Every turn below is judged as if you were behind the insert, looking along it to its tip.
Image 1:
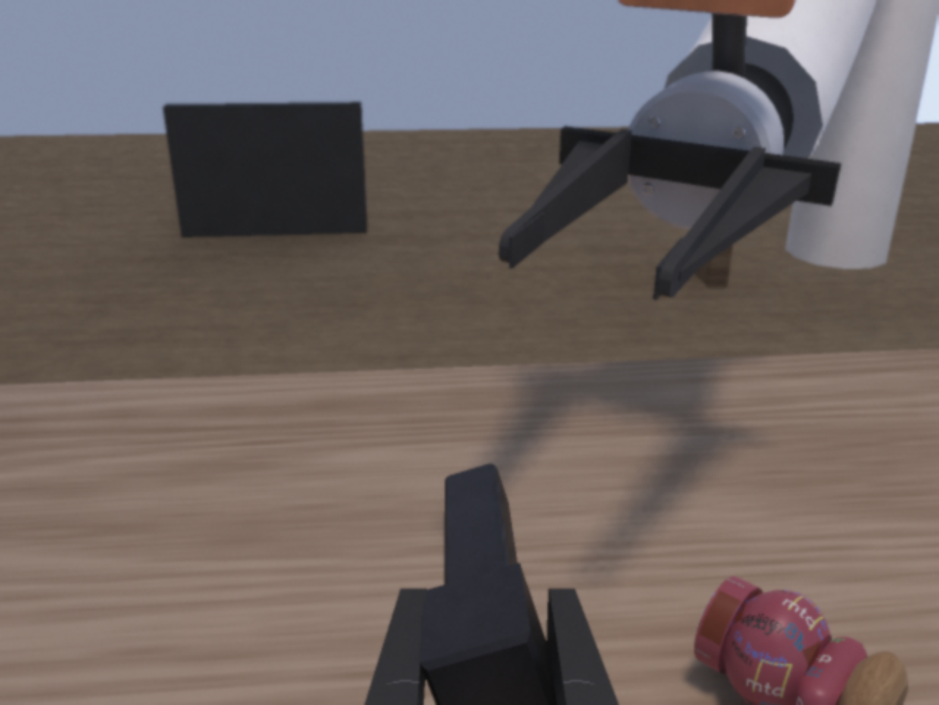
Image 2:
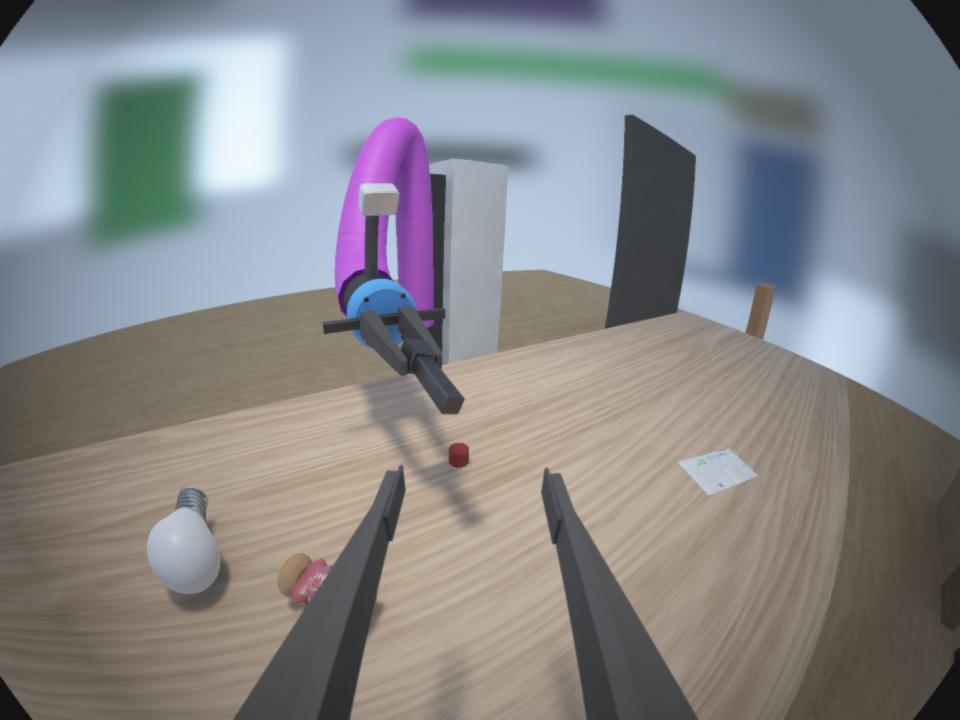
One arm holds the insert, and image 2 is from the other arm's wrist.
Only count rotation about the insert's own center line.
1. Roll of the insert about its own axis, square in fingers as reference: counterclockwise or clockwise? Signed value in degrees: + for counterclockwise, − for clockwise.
17

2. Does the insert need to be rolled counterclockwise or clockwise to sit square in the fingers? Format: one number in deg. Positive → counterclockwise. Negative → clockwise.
-17

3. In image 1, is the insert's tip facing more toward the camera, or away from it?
away
